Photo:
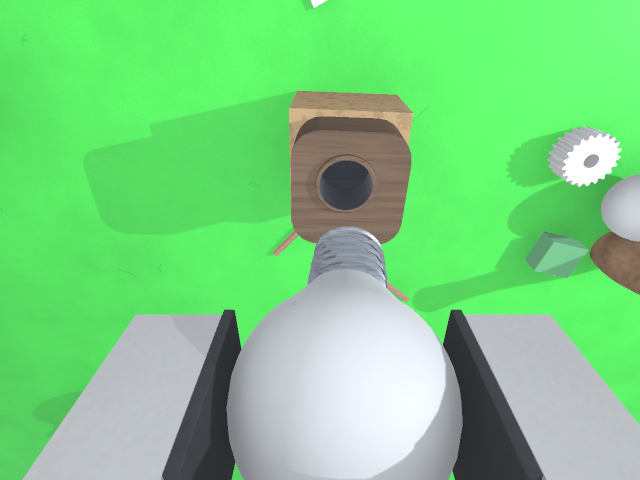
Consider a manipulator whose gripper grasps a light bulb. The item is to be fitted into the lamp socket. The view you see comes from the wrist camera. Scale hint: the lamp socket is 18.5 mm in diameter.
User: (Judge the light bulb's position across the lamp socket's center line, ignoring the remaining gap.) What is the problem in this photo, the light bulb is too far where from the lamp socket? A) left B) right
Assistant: A
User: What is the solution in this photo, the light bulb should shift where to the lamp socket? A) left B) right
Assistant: B
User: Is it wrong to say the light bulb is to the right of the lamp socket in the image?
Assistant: Yes
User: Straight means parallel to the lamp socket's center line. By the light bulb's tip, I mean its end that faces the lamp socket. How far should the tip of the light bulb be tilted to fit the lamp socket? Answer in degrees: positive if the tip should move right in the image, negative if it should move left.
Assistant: -4°
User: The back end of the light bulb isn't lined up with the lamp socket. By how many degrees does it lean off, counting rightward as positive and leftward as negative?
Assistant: -4°
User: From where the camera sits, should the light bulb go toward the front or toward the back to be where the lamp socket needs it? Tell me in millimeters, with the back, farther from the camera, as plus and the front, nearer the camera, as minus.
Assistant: +0.8 mm
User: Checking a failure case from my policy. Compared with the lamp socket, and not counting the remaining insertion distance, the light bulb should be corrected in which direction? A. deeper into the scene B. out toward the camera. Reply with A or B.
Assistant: A
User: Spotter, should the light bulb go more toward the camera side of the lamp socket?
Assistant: No
